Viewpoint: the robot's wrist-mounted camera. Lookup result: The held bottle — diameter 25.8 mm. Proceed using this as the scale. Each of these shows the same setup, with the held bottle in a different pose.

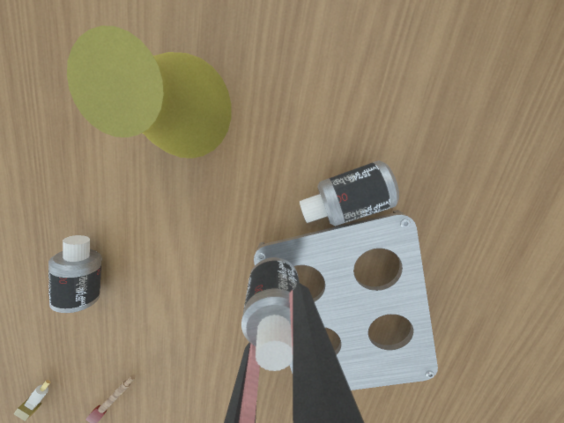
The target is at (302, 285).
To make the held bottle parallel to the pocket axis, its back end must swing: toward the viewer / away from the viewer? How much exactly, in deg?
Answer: 0°
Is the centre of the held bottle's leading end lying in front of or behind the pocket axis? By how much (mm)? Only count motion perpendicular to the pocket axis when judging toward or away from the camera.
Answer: in front, 10.7 mm
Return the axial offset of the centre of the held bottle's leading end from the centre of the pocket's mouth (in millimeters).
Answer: 12.1 mm

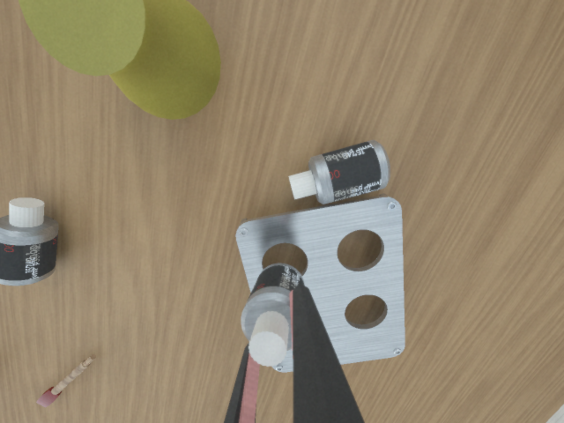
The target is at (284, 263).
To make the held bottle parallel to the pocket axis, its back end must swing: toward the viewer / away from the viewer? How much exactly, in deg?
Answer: away, 11°
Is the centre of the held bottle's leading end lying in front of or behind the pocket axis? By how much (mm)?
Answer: behind, 5.7 mm
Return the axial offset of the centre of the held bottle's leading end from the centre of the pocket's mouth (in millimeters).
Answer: 11.7 mm

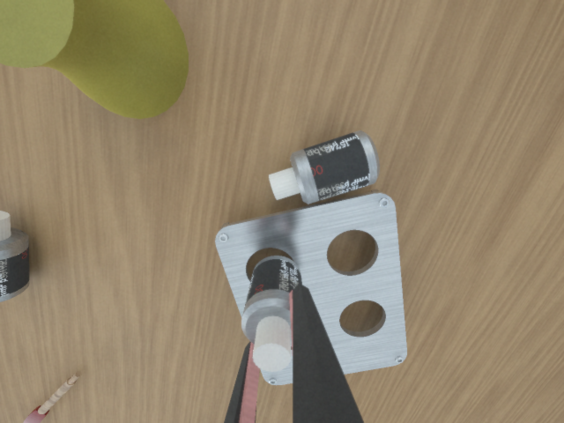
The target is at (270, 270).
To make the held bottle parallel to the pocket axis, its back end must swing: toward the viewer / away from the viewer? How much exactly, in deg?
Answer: 0°
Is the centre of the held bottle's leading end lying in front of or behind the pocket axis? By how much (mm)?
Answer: behind, 2.3 mm
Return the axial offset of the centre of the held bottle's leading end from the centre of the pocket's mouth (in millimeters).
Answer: 0.7 mm

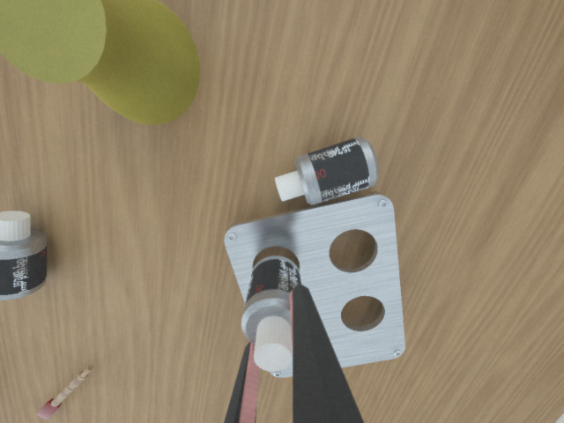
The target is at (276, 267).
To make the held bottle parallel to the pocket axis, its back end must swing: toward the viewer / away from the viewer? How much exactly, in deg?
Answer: 0°
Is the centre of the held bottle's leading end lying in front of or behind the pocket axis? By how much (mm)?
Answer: 0.0 mm
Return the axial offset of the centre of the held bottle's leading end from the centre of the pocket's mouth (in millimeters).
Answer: 7.5 mm
